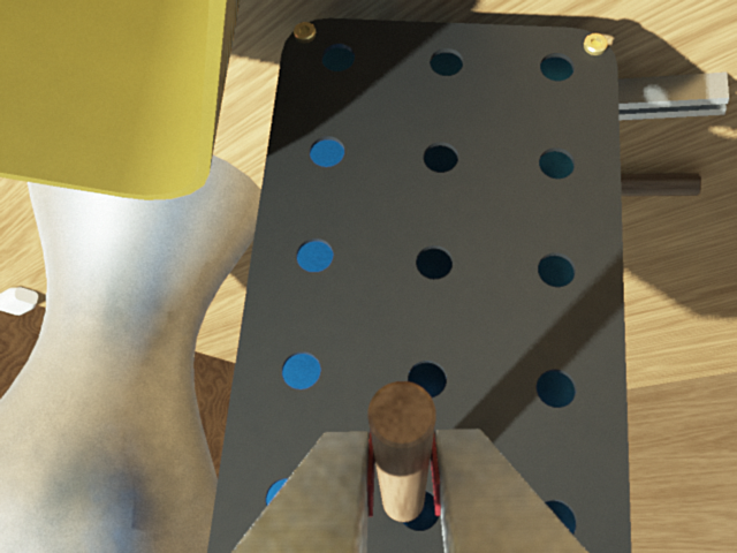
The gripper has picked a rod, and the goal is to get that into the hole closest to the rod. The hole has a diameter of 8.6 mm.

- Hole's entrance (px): (419, 509)
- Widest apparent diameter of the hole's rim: 43 px
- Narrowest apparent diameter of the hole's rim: 41 px
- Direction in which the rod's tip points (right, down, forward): [0.04, 0.38, 0.92]
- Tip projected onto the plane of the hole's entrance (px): (403, 508)
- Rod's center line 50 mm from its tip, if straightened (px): (401, 451)
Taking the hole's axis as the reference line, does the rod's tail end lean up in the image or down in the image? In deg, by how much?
0°
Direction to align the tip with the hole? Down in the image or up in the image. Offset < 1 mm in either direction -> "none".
none
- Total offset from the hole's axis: 3 mm
